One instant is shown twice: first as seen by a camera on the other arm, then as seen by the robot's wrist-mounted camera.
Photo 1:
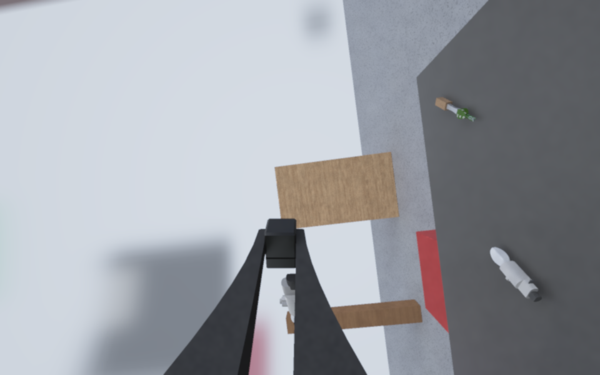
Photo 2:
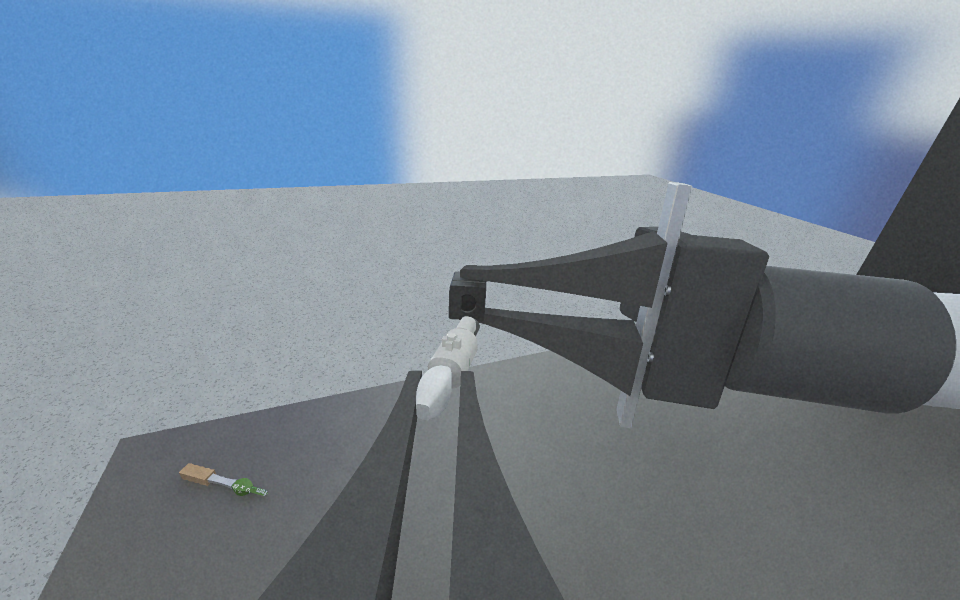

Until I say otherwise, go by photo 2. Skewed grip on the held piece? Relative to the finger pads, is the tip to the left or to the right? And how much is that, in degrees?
15.9° right
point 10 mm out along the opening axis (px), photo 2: (465, 311)

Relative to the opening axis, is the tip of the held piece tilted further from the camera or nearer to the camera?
nearer

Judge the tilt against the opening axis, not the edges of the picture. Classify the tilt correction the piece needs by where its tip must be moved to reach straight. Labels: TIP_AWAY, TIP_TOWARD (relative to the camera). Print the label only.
TIP_AWAY

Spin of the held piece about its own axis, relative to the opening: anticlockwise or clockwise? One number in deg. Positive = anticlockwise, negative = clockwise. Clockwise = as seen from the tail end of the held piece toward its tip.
2.0
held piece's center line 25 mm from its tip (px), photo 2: (454, 355)
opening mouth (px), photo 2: (467, 303)
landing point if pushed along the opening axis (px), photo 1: (291, 262)
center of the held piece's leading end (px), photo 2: (472, 325)
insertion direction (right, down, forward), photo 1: [0.00, -0.92, -0.39]
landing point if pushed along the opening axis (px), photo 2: (473, 315)
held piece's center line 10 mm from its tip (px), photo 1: (293, 285)
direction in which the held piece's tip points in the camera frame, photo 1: [-0.11, -0.80, -0.59]
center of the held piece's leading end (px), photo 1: (291, 276)
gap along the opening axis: 11.3 mm

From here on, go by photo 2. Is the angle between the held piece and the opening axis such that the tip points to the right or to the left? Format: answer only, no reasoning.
right

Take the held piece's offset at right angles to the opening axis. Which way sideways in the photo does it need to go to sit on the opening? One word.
left

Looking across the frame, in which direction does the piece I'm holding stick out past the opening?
To the right.
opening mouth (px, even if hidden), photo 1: (282, 258)

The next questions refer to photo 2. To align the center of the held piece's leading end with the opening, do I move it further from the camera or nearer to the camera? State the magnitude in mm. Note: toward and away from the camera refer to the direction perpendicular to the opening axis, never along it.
5.7 mm nearer
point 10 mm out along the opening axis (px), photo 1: (282, 271)

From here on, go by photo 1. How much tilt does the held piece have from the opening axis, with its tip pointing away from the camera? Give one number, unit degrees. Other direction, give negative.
-12.6
